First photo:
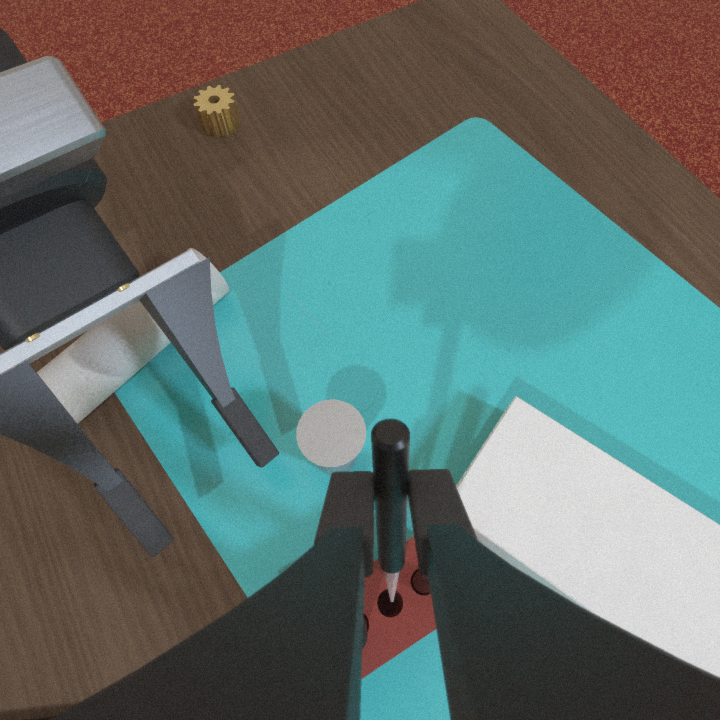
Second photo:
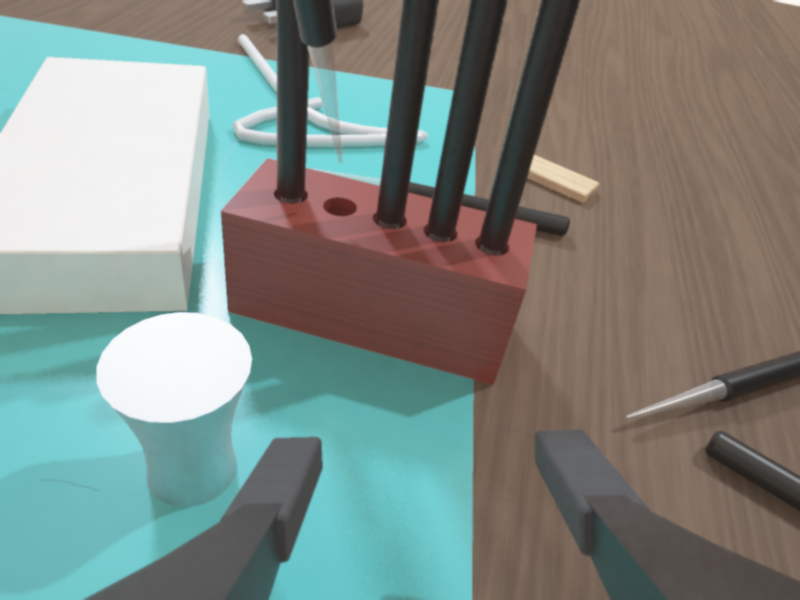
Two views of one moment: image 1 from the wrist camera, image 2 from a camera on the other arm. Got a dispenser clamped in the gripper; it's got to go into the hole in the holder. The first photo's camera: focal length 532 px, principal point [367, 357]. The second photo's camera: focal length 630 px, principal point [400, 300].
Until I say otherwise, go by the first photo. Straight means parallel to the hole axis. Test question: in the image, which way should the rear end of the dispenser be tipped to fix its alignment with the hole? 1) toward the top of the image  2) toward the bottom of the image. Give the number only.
2
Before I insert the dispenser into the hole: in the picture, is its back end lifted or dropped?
Lifted
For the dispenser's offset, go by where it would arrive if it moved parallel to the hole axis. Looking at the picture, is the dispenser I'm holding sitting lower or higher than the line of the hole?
higher
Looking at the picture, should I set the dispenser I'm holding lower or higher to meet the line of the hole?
lower
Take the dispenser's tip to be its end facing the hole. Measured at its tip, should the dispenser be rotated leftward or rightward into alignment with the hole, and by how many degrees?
Leftward, 2°
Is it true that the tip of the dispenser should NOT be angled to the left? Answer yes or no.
no
